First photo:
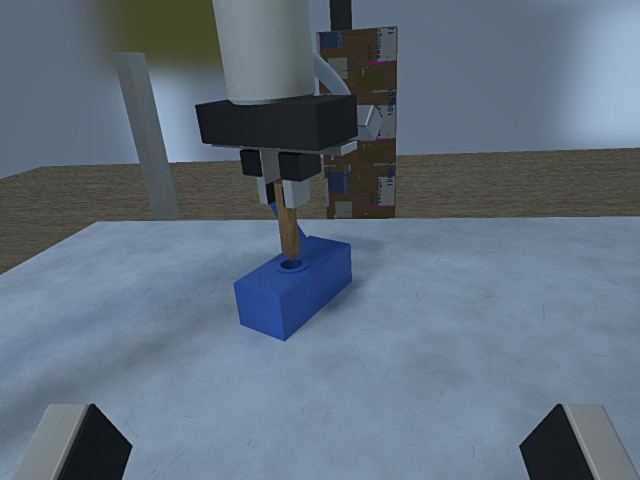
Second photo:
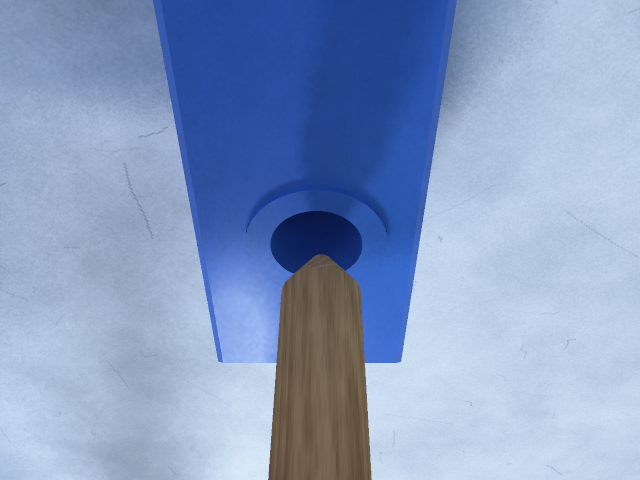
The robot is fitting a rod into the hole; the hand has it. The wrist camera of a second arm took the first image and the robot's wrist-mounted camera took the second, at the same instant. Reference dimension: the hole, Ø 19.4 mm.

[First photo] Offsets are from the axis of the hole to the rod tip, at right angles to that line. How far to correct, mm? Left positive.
0.8 mm
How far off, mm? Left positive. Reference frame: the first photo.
-0.8 mm
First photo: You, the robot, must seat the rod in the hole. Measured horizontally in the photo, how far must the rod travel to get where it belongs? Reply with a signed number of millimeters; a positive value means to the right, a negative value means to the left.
-0.8 mm
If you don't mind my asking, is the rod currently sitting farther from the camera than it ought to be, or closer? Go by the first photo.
closer
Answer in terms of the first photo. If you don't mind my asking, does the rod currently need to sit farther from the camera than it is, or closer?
farther
